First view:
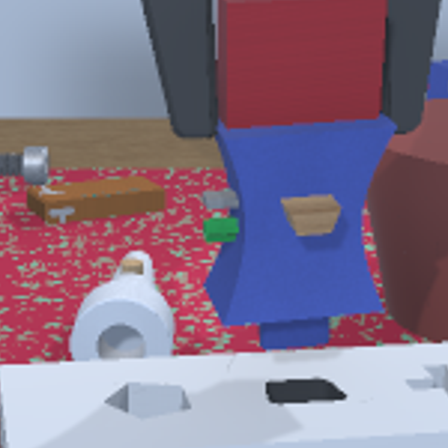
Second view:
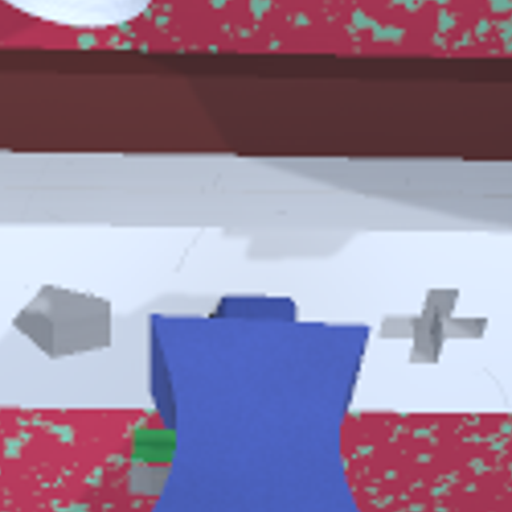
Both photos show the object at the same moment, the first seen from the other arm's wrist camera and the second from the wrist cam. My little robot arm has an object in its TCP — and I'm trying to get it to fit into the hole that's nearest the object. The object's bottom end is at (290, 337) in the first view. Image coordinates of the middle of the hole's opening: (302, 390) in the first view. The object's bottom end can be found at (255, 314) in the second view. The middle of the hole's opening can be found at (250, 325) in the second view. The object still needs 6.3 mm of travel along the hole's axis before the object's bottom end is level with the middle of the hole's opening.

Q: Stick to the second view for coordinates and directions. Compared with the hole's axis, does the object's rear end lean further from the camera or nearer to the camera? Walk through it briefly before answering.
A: If it were straight, the object would be seen about 45° from end-on
It's seen about 50° from end-on
Its rear end leans 50 - 45 = 5° further from the camera, so its tip points nearer to the camera
Answer: further

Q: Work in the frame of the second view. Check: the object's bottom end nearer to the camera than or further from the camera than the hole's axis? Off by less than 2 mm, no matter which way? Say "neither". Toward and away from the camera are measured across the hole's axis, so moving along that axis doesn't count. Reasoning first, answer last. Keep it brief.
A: The second view: tip at (255, 314), hole at (250, 325)
The first view: tip at (290, 337), hole at (302, 390)
Let g be the gap along the axis, d the offset away from the second view's camera, and s the offset to the right in the second view
s ≈ 0.9 mm
In the second view it looks -1.3 mm out along the axis: 0.72 g + 0.7 d = -1.3
In the first view it looks 9.0 mm out along the axis: 0.91 g - 0.37 d + 0.17 s = 9.0
Solving: g = 6.3 mm, d = -8.4 mm
Answer: nearer

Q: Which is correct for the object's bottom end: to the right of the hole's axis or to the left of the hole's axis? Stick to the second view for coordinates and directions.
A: right
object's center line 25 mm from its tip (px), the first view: (294, 203)
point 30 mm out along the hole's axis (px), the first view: (313, 220)
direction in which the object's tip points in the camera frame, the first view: [0.01, 0.88, 0.47]
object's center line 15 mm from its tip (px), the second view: (254, 406)
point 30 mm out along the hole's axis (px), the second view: (261, 495)
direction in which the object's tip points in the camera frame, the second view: [0.04, -0.86, 0.50]
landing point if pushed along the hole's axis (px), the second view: (253, 281)
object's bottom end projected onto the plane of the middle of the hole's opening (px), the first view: (288, 371)

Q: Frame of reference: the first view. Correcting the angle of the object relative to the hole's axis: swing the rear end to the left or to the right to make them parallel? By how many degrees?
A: 1° right

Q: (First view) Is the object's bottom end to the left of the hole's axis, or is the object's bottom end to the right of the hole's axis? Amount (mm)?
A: 2.6 mm left

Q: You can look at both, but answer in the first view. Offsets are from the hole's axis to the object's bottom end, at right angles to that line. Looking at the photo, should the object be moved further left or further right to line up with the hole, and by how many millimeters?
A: Further right, 2.6 mm
